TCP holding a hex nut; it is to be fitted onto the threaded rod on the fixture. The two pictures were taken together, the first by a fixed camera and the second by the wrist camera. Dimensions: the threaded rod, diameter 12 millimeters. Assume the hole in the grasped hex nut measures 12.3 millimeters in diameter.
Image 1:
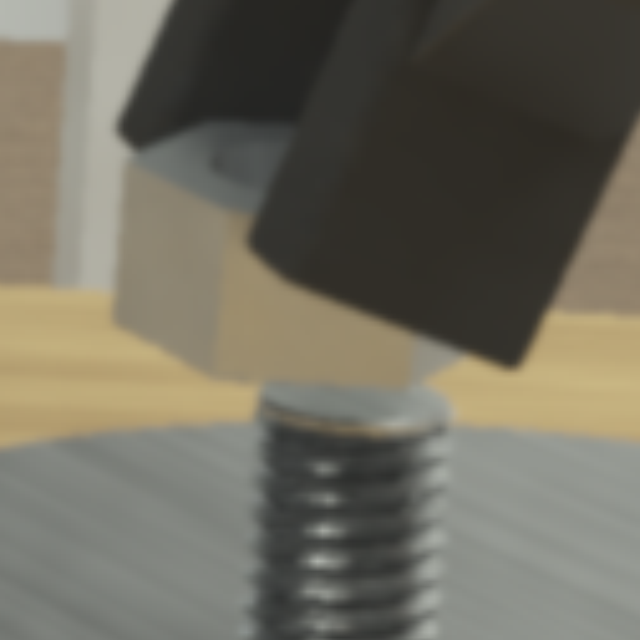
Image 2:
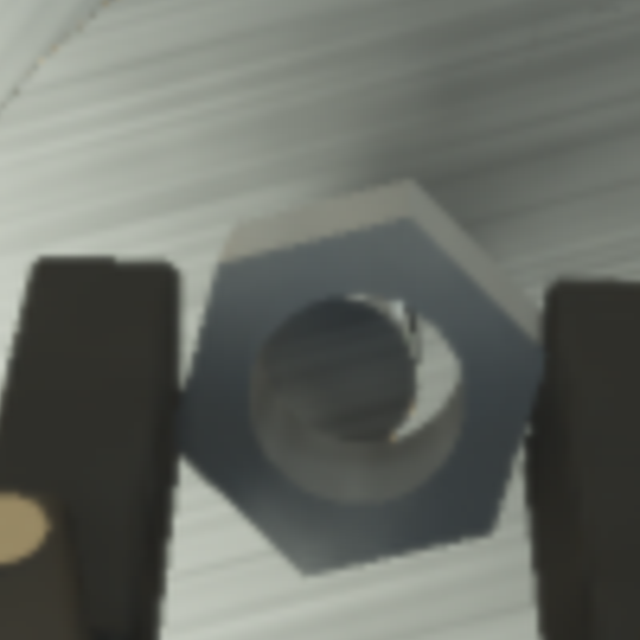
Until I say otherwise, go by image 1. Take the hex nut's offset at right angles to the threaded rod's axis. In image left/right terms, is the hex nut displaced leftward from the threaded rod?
Yes

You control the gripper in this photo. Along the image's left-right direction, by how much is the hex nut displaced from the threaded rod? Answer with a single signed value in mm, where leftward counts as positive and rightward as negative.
+3 mm

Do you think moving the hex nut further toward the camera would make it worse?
No

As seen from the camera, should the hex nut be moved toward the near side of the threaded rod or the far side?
near

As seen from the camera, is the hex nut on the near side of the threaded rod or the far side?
far

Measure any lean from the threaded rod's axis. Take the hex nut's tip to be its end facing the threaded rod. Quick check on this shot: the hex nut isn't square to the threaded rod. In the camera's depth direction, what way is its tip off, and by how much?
Away from the camera, 3°

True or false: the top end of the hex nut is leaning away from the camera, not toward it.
False
